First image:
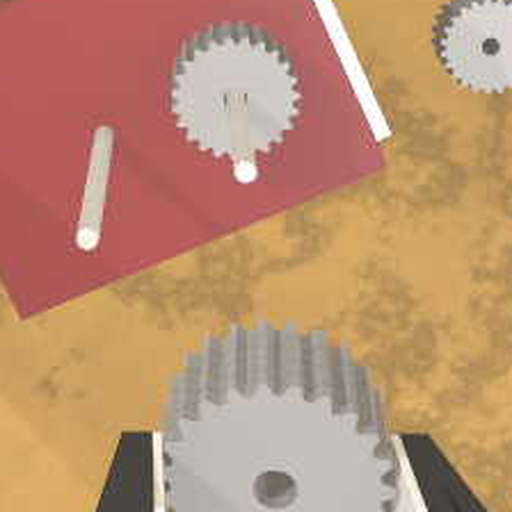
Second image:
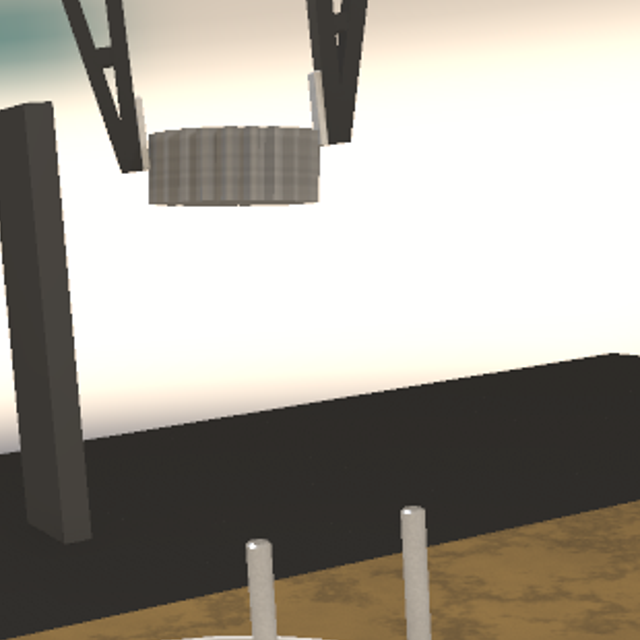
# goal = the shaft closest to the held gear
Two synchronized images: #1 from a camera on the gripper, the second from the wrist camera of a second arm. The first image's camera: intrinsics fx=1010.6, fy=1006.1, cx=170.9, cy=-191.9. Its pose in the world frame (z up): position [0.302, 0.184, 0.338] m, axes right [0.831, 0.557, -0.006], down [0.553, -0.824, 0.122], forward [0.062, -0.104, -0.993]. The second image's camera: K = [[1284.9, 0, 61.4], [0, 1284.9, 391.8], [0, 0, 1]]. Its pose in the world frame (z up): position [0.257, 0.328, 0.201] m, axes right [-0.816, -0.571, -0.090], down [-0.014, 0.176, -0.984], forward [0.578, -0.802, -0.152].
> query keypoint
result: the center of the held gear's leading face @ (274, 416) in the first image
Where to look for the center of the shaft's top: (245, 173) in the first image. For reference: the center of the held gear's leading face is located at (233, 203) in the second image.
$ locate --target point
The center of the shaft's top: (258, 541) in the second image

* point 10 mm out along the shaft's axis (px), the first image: (249, 196)
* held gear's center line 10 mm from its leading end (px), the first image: (274, 469)
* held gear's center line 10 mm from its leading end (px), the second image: (233, 151)
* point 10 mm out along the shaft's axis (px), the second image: (254, 493)
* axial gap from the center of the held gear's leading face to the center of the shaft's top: 68 mm
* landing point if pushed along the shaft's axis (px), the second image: (256, 535)
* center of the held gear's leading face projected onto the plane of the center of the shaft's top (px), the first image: (244, 194)

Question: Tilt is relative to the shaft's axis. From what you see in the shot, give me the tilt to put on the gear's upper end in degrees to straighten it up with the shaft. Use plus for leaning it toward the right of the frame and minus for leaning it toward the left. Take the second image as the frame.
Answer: -4°

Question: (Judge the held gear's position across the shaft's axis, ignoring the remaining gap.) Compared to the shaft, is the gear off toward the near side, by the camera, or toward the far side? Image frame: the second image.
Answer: Toward the far side, 5 mm.

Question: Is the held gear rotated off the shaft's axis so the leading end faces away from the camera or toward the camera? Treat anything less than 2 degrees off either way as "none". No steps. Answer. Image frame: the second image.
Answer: toward

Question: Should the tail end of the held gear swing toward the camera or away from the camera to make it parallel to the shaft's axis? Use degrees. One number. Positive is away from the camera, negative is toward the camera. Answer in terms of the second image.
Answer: -3

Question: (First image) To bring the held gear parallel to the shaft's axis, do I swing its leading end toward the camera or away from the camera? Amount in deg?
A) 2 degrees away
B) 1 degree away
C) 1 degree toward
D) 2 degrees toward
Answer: A

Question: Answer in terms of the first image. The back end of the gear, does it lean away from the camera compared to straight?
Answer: Yes
